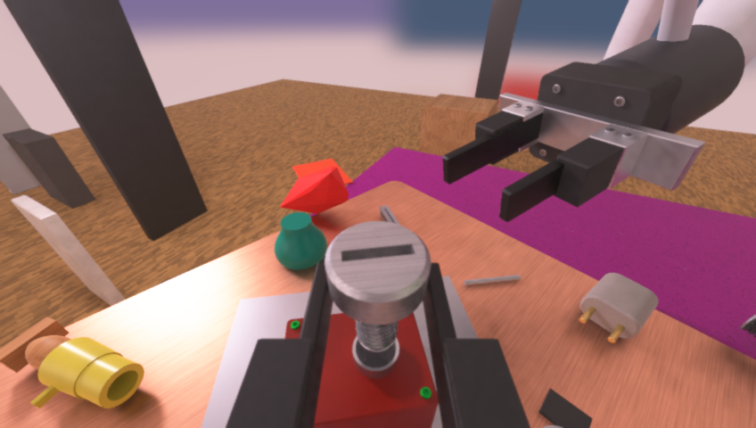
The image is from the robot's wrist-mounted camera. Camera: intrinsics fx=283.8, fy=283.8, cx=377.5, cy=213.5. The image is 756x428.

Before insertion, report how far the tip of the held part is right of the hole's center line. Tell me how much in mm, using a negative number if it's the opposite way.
1
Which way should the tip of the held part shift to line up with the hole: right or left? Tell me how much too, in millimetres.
Left, 1 mm
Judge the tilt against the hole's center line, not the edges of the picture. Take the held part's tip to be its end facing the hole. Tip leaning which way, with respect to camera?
Away from the camera.
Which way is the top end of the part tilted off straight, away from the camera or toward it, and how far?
Toward the camera, 4.9 degrees
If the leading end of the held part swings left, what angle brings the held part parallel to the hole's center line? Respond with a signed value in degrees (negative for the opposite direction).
-0.5
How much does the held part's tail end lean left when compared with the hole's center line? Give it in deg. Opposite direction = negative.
-0.5
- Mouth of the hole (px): (375, 347)
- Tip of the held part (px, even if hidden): (376, 332)
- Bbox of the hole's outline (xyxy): [355, 328, 396, 367]
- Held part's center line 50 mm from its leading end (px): (377, 266)
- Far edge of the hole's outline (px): (375, 328)
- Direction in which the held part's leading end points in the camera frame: [-0.01, 0.76, 0.65]
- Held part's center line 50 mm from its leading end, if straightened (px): (376, 258)
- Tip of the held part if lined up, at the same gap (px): (375, 332)
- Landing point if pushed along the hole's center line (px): (376, 347)
